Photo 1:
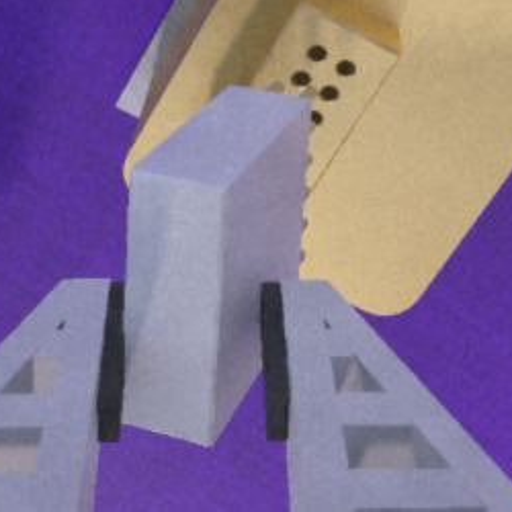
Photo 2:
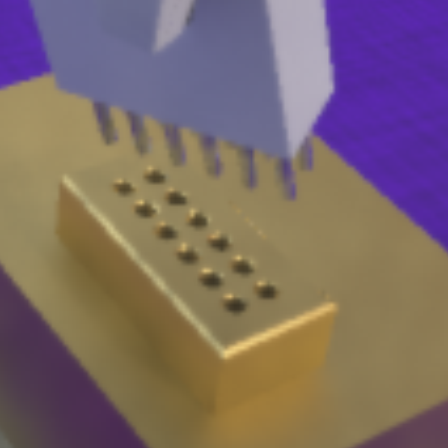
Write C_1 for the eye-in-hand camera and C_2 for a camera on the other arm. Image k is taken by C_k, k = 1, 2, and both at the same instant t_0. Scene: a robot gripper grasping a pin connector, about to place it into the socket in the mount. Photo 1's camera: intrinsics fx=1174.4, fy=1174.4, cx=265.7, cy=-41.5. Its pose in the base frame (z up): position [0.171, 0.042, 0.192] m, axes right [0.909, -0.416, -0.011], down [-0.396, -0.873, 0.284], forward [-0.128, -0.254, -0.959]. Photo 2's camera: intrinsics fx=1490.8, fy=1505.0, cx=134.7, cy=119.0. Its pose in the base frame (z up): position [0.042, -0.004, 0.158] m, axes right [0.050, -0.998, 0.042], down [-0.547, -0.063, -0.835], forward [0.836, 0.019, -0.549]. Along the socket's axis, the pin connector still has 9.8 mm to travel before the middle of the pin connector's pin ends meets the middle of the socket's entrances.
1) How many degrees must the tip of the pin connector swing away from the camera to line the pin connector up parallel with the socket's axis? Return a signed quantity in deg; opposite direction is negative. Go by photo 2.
-12.4

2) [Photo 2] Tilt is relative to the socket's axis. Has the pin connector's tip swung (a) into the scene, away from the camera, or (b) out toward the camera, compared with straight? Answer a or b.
a

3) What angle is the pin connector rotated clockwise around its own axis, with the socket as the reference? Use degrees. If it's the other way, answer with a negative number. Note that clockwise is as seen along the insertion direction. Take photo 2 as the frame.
-26.5

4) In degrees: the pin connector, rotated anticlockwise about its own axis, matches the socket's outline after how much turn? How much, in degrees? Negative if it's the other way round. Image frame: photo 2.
-26.5

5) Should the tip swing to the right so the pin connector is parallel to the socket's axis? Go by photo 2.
no

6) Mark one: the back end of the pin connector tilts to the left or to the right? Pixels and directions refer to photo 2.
left

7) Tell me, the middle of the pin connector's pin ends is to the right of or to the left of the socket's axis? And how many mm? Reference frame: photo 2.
0.0 mm
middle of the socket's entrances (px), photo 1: (291, 124)
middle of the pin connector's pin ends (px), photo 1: (288, 171)
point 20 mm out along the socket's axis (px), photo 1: (285, 228)
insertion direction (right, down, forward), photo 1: [0.05, -0.35, 0.94]
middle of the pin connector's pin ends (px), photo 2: (205, 151)
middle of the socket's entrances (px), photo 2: (193, 236)
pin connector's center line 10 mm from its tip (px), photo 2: (188, 71)
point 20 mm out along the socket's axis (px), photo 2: (219, 54)
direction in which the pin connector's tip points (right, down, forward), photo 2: [0.17, 0.66, 0.73]
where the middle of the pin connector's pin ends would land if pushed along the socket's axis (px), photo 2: (193, 236)
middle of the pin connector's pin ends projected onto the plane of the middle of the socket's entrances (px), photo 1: (291, 124)

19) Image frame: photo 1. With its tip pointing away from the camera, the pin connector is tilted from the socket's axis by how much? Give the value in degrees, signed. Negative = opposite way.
8.0

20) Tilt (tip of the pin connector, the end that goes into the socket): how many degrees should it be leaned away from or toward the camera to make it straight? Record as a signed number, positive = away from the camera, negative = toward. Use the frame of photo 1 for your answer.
-8.0°
